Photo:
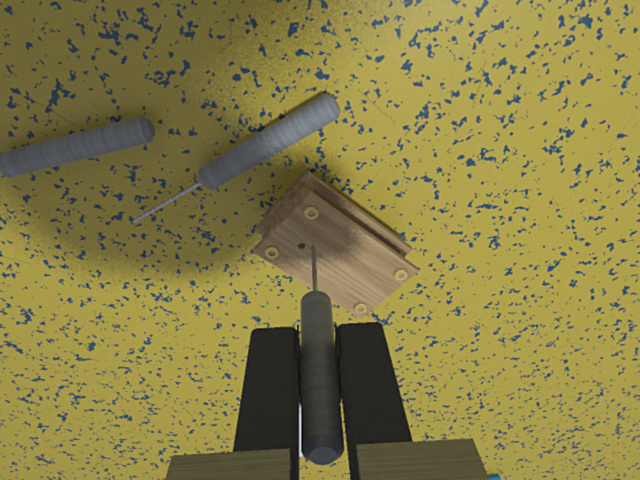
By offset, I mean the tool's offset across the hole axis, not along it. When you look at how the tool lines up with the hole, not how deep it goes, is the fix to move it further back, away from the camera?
Yes
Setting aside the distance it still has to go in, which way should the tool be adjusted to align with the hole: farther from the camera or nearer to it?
Farther
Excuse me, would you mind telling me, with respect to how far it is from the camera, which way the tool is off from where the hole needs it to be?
Too near the camera
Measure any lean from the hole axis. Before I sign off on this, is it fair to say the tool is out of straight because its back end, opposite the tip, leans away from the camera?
No
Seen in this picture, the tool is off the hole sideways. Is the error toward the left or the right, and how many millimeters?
Toward the right, 4.6 mm
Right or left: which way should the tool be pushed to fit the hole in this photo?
It should be pushed to the left.
